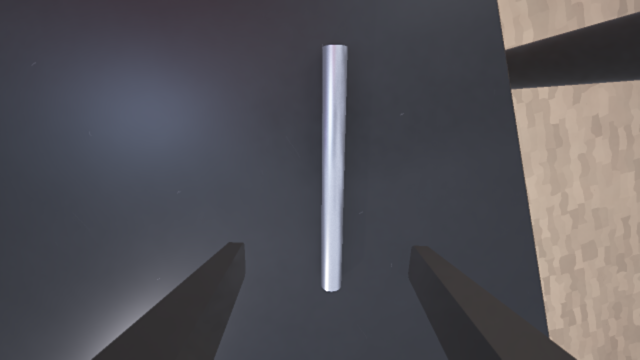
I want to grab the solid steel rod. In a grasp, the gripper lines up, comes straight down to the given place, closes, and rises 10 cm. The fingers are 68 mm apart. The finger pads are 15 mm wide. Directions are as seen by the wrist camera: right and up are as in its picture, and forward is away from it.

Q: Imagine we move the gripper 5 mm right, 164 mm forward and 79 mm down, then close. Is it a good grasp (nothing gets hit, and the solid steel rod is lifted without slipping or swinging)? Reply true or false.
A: false
